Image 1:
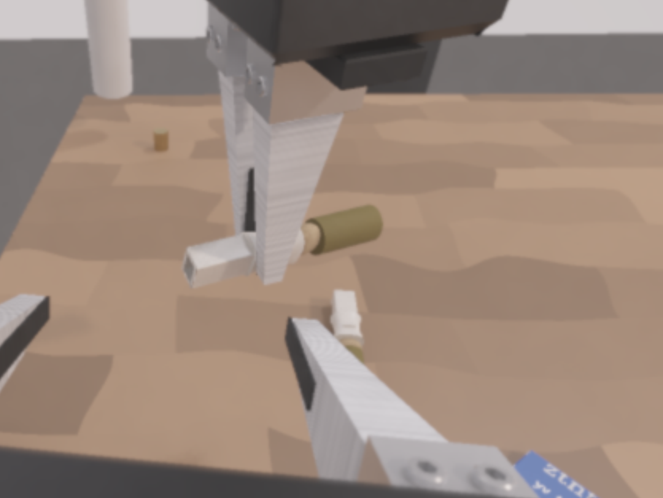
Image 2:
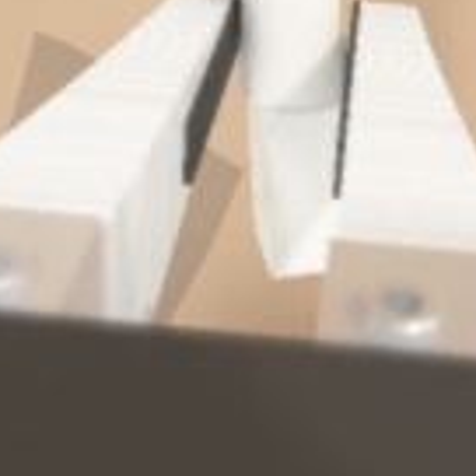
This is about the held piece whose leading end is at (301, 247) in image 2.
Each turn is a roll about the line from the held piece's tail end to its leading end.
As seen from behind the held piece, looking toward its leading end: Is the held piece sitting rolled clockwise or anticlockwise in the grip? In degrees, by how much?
16° anticlockwise
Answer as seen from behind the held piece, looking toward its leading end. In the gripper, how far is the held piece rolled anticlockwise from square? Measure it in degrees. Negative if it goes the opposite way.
16
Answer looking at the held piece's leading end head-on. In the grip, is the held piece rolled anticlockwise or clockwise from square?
Clockwise
